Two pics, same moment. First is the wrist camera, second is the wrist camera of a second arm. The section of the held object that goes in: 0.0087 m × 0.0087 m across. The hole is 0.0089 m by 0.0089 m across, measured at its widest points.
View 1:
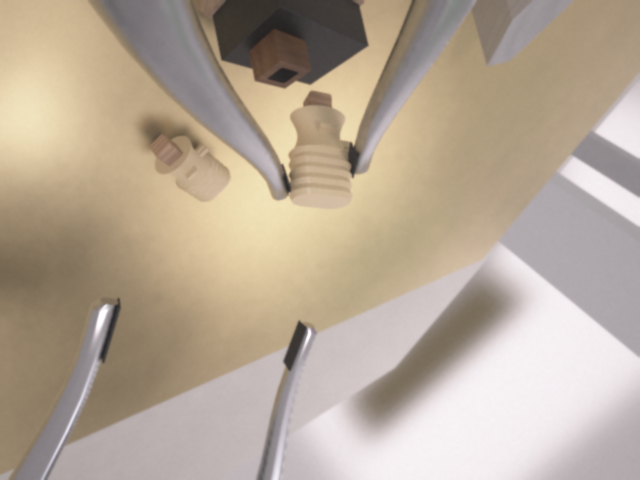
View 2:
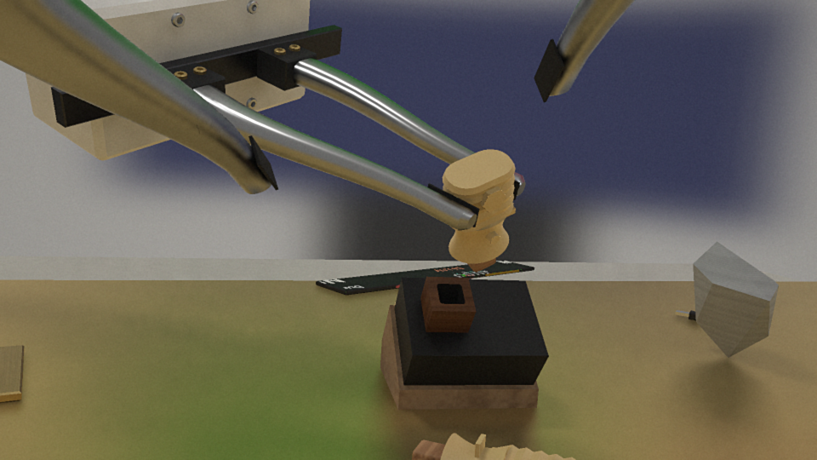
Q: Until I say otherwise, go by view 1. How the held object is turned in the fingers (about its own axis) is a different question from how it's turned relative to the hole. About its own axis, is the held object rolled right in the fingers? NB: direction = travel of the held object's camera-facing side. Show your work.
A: Across its leading end, its midline runs from (306, 96) to (327, 100)
Square in the fingers, that would run from (306, 98) to (328, 98)
So it's rolled about 23° right
Answer: Yes
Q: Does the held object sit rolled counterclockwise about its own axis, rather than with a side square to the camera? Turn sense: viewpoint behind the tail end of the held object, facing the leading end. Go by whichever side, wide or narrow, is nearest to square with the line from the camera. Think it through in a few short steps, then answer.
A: Across its leading end, its midline runs from (306, 96) to (327, 100)
Square to the camera, that would run from (306, 98) to (328, 97)
So it's rolled about 23° clockwise
Answer: No
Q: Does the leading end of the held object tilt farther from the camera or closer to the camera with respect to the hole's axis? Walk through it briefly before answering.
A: If it were straight, the held object would be seen about 67° from end-on
It's seen about 56° from end-on
Its tail end leans 67 - 56 = 11° closer to the camera, so its leading end points farther from the camera
Answer: Farther
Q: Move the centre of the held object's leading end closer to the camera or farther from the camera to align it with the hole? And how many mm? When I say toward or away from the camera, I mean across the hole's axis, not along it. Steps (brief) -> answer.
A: View 1: leading end at (317, 98), hole at (283, 75)
View 2: leading end at (478, 260), hole at (450, 293)
Let g be the gap along the axis, d the offset away from view 1's camera, and s the offset to the right in view 1
s ≈ 10.5 mm
In view 1 it looks 10.0 mm out along the axis: 0.89 g + 0.45 d - 0.02 s = 10.0
In view 2 it looks 5.5 mm across the axis (right is positive): 0.95 d + 0.32 s = 5.5
Solving: g = 10.3 mm, d = 2.3 mm
Answer: Closer, 2.3 mm
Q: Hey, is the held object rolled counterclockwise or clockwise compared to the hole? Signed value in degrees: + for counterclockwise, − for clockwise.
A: 23
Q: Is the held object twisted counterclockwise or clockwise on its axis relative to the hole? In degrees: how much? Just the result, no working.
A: Counterclockwise, 23 degrees
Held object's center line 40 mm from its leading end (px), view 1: (321, 200)
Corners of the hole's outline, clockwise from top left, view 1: (266, 79), (281, 67), (299, 72), (284, 83)
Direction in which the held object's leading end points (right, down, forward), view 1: [-0.04, -0.97, 0.25]
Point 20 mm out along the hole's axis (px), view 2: (463, 253)
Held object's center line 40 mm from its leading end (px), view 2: (478, 169)
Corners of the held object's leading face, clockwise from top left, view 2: (462, 257), (482, 247), (496, 262), (475, 273)
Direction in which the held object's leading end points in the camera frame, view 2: [0.08, 0.70, 0.71]
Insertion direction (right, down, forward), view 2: [-0.16, 0.71, 0.69]
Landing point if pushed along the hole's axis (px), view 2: (471, 280)
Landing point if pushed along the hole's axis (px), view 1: (311, 72)
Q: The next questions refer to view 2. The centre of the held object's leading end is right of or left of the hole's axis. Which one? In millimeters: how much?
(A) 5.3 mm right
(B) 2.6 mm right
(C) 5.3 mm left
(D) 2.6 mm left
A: A
